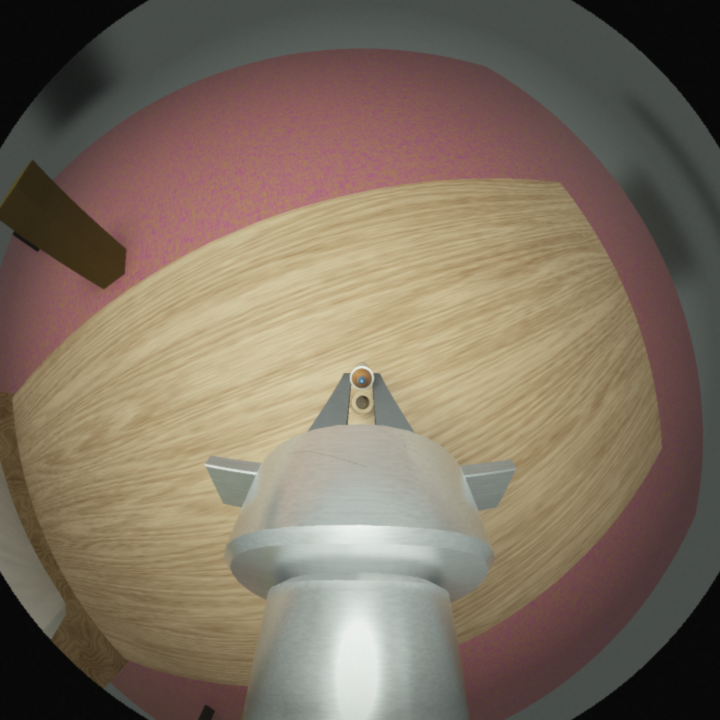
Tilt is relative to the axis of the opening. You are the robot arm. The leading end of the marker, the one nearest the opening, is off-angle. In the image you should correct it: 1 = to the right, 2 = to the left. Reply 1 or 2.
2
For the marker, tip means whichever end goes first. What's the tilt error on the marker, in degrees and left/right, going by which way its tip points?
5° right
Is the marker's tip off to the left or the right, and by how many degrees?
The right, 5°
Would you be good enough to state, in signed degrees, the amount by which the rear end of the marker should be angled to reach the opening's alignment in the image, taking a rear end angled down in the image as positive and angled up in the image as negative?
-11°
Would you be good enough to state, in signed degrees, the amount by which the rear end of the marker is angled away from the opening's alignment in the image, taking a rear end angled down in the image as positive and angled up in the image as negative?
+11°
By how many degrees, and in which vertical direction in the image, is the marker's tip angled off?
11° up
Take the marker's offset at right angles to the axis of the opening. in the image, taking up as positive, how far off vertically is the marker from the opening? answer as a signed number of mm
+33 mm
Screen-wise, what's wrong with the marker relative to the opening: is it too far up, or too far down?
It's too far up on the screen.
